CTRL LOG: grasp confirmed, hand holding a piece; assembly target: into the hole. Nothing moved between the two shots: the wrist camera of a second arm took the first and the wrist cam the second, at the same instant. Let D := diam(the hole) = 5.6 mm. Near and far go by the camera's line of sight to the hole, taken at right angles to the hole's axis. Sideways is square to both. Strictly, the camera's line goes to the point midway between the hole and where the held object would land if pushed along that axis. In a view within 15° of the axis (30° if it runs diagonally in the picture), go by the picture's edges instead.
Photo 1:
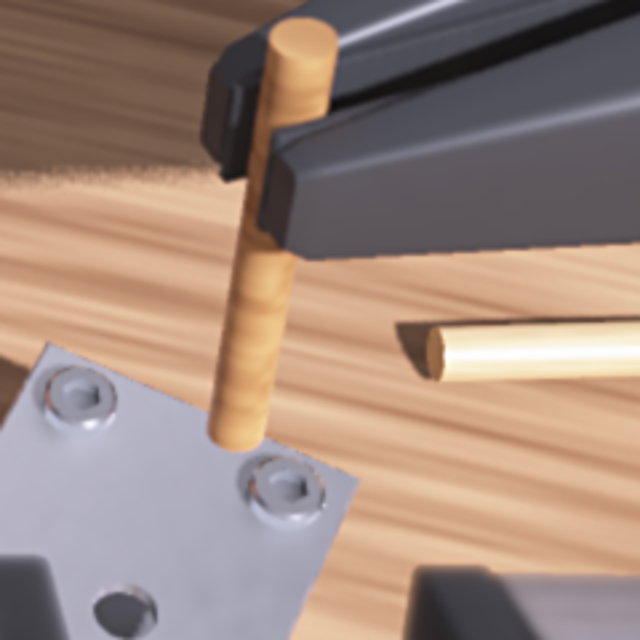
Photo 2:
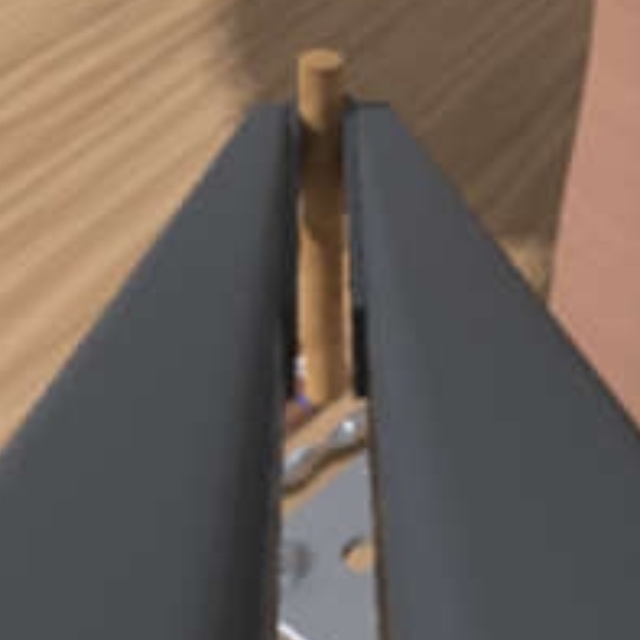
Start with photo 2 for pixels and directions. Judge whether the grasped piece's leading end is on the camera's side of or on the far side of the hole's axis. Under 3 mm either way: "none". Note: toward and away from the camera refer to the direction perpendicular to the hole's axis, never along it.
Camera's side

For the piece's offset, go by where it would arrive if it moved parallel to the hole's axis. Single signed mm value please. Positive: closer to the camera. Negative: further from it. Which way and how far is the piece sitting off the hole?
4.7

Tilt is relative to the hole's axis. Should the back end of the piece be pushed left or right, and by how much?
Left, 10°
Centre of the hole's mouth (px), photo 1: [125, 611]
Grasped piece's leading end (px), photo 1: [234, 430]
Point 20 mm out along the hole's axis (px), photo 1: [165, 495]
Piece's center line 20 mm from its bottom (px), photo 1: [267, 248]
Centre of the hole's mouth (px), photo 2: [364, 551]
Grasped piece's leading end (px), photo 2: [325, 391]
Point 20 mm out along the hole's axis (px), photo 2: [334, 415]
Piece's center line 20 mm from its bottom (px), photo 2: [323, 231]
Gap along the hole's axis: 27.0 mm
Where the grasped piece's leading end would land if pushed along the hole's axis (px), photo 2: [367, 582]
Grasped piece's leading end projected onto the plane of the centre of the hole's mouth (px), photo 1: [173, 593]

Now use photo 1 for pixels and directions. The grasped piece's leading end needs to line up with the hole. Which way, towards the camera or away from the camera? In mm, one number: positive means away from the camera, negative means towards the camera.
-3.4

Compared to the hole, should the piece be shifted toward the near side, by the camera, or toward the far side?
Toward the near side, 3.4 mm.
